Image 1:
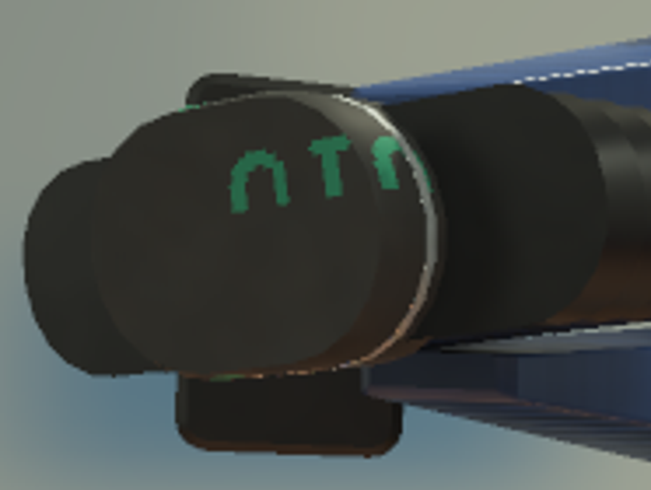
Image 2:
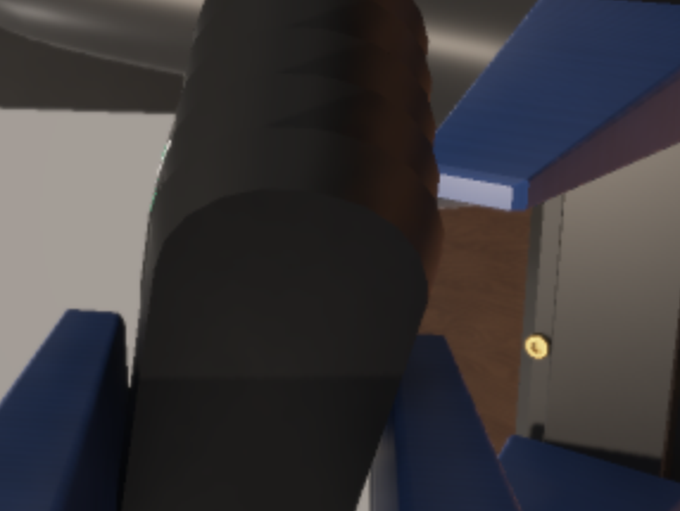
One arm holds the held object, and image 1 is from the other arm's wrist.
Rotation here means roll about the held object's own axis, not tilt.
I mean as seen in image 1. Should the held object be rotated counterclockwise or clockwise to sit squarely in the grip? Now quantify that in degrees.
clockwise, 7 degrees
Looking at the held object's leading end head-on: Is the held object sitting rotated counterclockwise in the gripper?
yes
